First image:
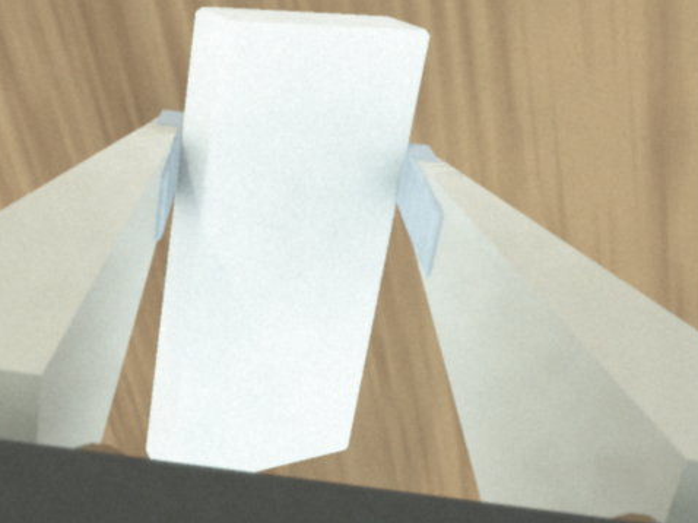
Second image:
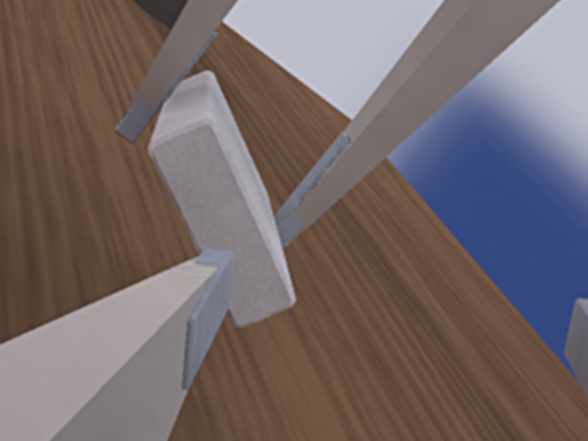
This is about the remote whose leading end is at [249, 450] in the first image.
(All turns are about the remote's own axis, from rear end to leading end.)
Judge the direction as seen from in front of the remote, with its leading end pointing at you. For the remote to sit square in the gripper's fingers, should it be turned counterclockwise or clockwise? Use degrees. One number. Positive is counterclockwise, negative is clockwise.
28
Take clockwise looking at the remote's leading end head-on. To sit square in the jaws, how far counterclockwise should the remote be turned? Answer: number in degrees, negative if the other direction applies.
28
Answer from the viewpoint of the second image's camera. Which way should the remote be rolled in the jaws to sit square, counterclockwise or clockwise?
Counterclockwise
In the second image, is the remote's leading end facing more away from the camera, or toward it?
Toward
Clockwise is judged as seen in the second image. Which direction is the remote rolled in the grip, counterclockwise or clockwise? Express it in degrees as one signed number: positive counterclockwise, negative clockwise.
-28
